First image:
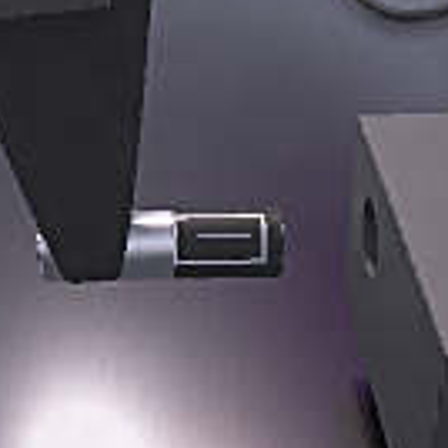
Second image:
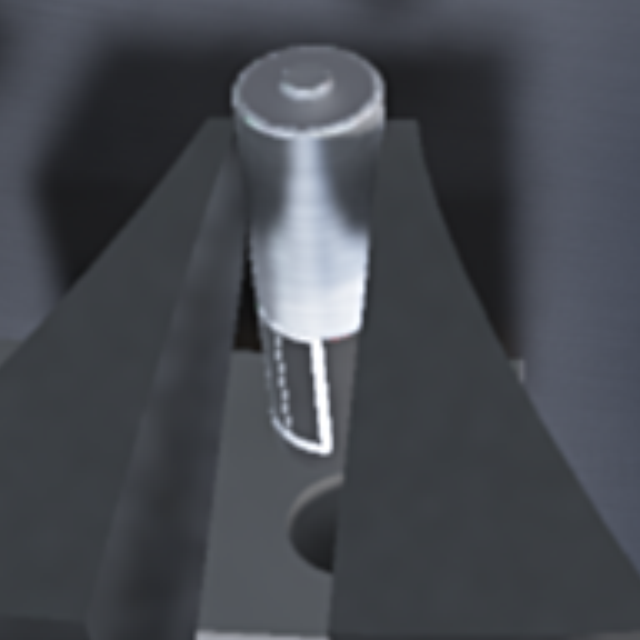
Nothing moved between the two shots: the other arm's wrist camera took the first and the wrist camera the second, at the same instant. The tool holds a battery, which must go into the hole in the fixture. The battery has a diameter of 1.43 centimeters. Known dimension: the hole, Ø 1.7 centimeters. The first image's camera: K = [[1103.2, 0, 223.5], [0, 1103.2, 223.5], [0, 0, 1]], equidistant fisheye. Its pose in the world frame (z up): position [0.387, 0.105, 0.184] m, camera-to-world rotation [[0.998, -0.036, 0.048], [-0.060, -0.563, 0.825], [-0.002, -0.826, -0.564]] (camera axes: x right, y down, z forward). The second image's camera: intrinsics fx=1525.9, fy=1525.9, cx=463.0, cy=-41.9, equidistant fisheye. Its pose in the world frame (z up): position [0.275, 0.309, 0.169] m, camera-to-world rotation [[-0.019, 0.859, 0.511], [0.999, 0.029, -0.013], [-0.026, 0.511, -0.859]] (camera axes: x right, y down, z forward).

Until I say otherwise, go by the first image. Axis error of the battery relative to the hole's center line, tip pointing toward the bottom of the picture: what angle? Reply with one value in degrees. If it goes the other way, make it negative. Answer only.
1.5
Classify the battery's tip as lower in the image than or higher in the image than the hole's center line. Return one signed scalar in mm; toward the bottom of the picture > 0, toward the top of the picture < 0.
0.2
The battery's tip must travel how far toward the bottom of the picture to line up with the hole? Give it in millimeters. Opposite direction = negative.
-0.2
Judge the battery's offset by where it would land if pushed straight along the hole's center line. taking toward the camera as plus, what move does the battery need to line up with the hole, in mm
-1.3 mm
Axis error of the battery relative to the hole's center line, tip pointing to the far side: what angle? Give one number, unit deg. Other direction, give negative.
1.0
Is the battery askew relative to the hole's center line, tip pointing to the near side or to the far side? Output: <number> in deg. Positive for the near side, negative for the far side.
-1.0
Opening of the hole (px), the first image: (369, 237)
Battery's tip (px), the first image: (280, 242)
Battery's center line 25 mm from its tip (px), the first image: (162, 245)
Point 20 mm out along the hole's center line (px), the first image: (277, 241)
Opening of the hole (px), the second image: (354, 523)
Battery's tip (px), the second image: (335, 425)
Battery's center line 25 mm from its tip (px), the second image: (322, 274)
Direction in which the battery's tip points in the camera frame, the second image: [0.00, 0.84, 0.54]
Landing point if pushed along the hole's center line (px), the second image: (344, 526)
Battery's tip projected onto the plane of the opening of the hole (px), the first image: (371, 238)
